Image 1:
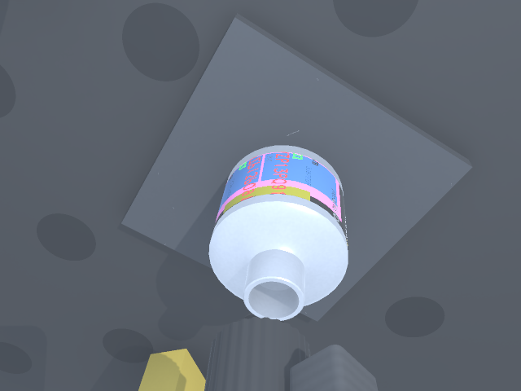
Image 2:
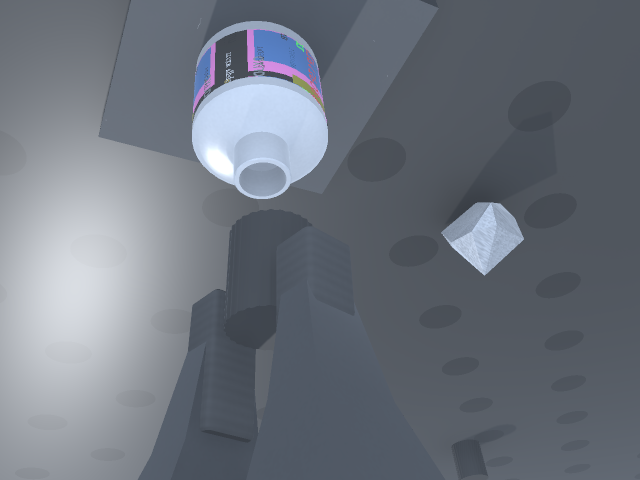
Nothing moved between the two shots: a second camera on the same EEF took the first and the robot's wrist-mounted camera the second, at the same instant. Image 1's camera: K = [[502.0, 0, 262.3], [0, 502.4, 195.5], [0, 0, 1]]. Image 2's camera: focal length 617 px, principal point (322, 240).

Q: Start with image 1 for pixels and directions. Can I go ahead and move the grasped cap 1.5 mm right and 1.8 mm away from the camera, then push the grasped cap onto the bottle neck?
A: Not yet. Swing the grasped cap's tail end 3° left and 4° away from the camera, pivoting on its leading end. Then make that move, and push it straight on.
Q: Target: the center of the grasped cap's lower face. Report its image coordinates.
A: (260, 354)
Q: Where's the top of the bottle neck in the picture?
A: (273, 300)
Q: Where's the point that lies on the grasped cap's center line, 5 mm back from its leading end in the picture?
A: (259, 375)
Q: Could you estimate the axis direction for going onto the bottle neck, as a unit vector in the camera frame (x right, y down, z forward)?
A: [0.09, -0.55, 0.83]
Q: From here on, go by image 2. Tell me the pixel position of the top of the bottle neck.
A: (262, 179)
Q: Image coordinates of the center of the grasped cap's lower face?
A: (273, 236)
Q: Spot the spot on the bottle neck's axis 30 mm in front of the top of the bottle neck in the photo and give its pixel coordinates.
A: (267, 283)
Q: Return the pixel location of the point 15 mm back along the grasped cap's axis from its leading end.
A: (272, 295)
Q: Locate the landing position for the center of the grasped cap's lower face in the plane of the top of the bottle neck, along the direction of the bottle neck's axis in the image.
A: (270, 184)
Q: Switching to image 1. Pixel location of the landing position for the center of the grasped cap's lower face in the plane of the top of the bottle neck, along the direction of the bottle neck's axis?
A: (267, 293)
